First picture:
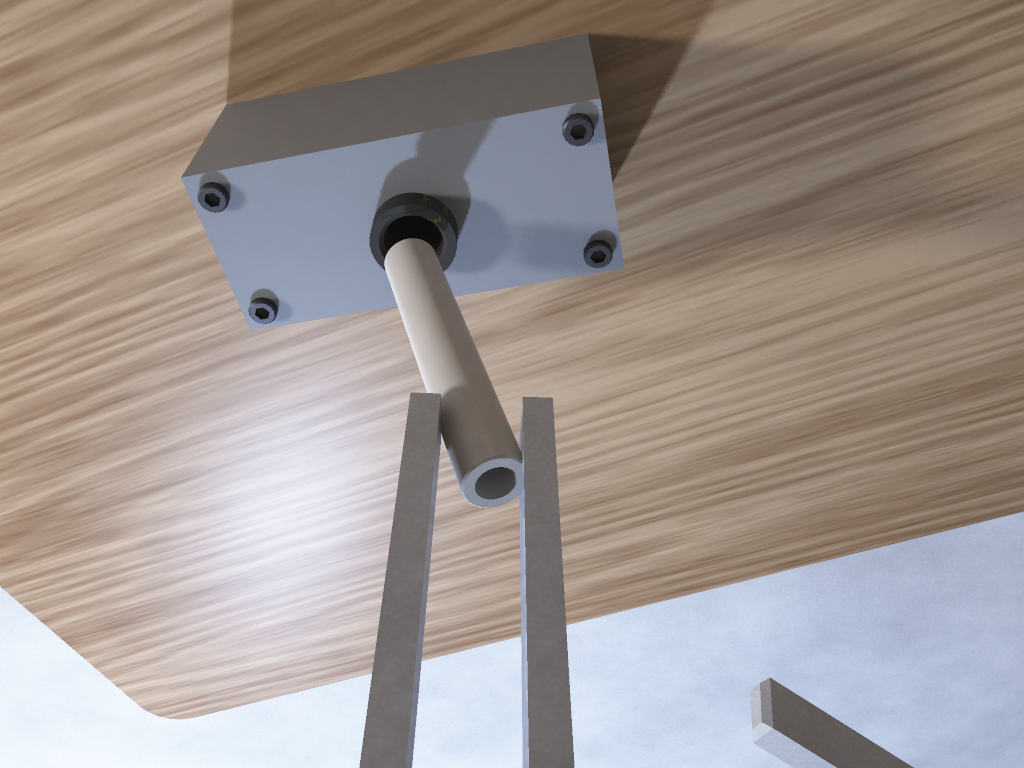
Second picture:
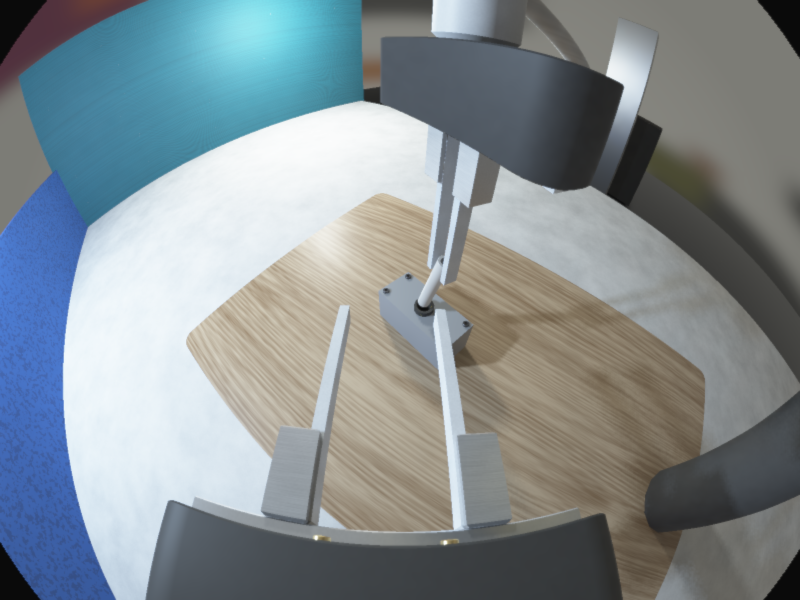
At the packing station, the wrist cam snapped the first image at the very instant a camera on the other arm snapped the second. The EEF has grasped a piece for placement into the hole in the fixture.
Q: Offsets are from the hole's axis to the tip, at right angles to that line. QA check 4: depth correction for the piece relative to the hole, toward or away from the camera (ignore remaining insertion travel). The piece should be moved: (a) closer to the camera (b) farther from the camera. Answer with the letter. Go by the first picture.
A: a
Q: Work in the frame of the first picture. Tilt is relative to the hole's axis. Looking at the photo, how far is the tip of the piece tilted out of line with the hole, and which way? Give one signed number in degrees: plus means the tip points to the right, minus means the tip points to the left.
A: -16°
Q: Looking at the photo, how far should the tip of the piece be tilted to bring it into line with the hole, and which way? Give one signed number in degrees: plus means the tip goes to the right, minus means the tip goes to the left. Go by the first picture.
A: 16°
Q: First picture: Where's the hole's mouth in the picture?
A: [413, 244]
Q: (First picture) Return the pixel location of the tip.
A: [410, 261]
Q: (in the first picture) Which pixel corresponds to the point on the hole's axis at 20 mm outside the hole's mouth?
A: [405, 293]
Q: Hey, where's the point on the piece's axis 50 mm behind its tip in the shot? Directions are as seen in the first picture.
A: [465, 403]
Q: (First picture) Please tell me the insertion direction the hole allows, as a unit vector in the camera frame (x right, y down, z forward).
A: [0.00, -0.62, 0.78]
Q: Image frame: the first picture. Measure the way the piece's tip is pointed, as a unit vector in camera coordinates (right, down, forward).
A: [-0.28, -0.60, 0.75]
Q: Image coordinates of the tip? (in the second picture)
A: [423, 301]
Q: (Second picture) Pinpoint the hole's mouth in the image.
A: [424, 305]
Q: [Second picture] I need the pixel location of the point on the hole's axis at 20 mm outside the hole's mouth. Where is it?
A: [425, 291]
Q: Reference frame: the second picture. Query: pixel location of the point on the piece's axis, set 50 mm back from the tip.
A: [437, 275]
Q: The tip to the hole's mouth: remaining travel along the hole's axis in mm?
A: 6.1 mm
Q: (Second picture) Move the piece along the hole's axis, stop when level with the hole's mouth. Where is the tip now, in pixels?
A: [423, 305]
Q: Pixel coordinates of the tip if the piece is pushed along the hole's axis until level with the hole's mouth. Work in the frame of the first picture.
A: [412, 247]
